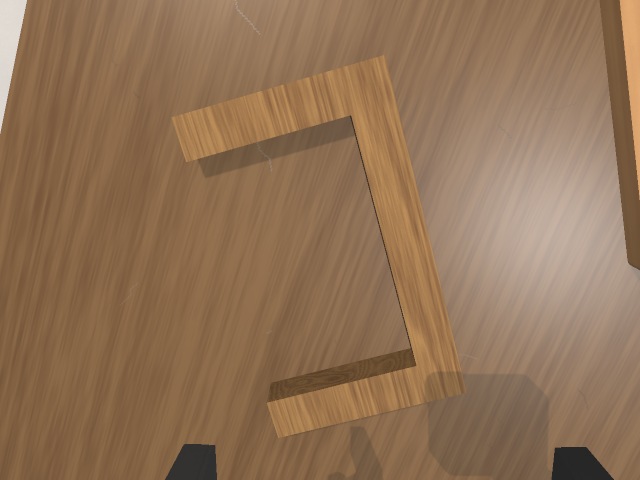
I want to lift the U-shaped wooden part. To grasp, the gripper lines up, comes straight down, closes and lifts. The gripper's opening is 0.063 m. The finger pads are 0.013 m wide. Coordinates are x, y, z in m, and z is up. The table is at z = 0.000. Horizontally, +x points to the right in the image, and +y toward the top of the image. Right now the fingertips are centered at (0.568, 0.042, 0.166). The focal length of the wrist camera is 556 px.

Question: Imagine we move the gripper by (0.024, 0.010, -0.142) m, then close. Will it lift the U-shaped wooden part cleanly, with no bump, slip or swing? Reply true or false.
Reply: false

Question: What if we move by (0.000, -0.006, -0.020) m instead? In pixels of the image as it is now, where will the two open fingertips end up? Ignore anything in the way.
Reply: (235, 441) and (514, 443)
